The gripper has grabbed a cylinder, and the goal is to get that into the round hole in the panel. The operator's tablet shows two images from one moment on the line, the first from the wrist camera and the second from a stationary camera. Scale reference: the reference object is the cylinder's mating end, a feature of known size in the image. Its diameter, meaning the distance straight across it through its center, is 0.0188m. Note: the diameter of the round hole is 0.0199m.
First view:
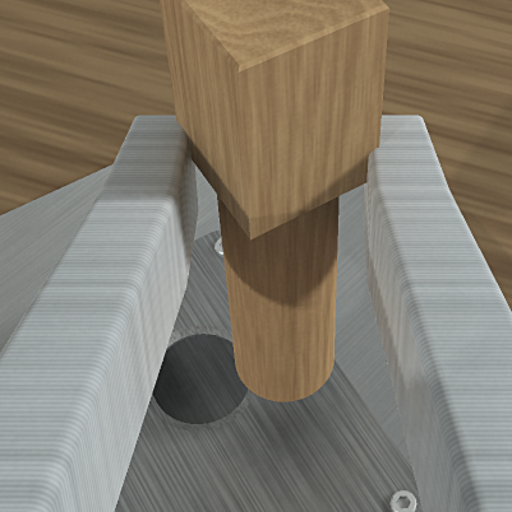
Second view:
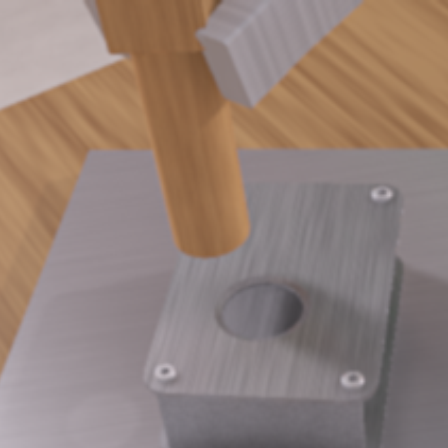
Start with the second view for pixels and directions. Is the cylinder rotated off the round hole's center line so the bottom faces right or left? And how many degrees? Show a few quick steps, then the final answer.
Bottom at (211, 231)
50 mm back along its center line: (174, 49)
If it were straight, that would be at (181, 44)
The difference has a component of 7.1 px left
At about 4.75 px/mm, that's 7.1 / 4.75 = 1.5 mm
Its upper end leans asin(1.5 / 50) = 2° that way, so its bottom points right
Final answer: right, 2°
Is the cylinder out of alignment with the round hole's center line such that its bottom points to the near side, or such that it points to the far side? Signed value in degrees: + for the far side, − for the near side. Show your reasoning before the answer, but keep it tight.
If it were straight, the cylinder would be seen about 52° from end-on
It's seen about 50° from end-on
Its upper end leans 52 - 50 = 2° to the near side, so its bottom points to the far side
Final answer: 2
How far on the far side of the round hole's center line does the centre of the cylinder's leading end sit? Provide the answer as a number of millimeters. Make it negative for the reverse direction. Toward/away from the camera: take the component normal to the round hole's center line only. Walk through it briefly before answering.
The second view: bottom at (211, 231), round hole at (262, 307)
The first view: bottom at (284, 356), round hole at (200, 375)
Let g be the gap along the axis, d the offset away from the second view's camera, and s the offset to the right in the second view
s ≈ -9.5 mm
In the second view it looks 19.7 mm out along the axis: 0.74 g + 0.67 d + 0.01 s = 19.7
In the first view it looks 0.3 mm out along the axis: 0.46 g - 0.73 d - 0.5 s = 0.3
Solving: g = 13.5 mm, d = 14.6 mm
Final answer: 14.6
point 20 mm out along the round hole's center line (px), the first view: (191, 326)
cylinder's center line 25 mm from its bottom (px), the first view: (281, 281)
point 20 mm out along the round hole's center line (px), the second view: (254, 243)
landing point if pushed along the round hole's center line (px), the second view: (218, 274)
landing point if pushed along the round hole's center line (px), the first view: (285, 389)
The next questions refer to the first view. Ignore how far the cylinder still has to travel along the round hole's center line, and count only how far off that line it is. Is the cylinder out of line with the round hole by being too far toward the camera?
Yes
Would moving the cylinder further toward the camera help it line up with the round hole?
No
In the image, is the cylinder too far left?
No
